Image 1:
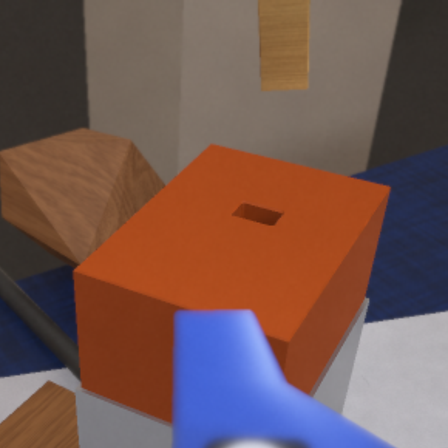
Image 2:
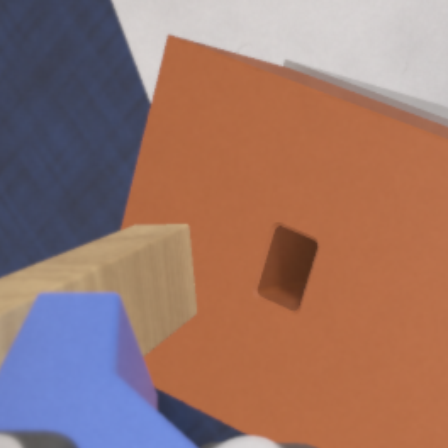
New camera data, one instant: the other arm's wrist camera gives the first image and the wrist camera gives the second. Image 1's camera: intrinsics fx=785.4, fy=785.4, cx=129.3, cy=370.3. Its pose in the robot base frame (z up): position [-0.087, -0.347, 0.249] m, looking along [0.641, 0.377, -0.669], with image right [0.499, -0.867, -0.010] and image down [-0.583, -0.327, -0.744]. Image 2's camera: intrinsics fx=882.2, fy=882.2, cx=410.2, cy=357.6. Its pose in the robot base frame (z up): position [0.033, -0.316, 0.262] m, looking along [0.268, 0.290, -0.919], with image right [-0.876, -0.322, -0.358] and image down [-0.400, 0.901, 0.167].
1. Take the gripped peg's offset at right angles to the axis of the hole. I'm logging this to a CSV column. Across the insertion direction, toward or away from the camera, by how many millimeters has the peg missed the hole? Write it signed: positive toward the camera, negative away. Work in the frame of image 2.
6.3
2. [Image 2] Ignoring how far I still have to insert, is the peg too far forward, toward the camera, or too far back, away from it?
It's too far forward.
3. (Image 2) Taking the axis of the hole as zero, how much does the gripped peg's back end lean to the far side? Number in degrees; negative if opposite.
-15.9
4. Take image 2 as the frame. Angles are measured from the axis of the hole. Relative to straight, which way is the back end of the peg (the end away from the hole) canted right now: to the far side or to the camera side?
Camera side
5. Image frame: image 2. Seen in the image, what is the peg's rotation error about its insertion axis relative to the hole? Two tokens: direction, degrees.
anticlockwise 19.9
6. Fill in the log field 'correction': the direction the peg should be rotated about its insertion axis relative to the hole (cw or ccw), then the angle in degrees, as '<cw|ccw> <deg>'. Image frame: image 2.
cw 19.9
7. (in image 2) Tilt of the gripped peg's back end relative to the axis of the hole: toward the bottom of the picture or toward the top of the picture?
down
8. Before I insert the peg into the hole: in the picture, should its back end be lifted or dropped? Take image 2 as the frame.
Lifted
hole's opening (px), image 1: (257, 212)
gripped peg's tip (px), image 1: (284, 80)
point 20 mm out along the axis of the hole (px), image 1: (264, 144)
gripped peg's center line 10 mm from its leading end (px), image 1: (284, 43)
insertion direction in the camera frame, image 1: [0.01, 0.74, 0.67]
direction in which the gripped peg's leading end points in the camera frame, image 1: [0.17, 0.53, 0.83]
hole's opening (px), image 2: (285, 269)
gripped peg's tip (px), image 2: (165, 270)
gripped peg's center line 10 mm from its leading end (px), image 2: (134, 288)
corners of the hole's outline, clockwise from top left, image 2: (274, 224), (317, 242), (295, 313), (254, 294)
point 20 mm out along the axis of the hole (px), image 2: (215, 279)
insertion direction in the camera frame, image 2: [0.36, -0.17, 0.92]
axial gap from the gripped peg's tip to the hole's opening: 39.2 mm
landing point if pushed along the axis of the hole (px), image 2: (318, 251)
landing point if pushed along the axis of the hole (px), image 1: (267, 224)
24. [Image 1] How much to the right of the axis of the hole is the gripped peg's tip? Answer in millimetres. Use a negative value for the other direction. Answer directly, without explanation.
3.0
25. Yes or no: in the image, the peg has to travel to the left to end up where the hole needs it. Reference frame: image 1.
Yes
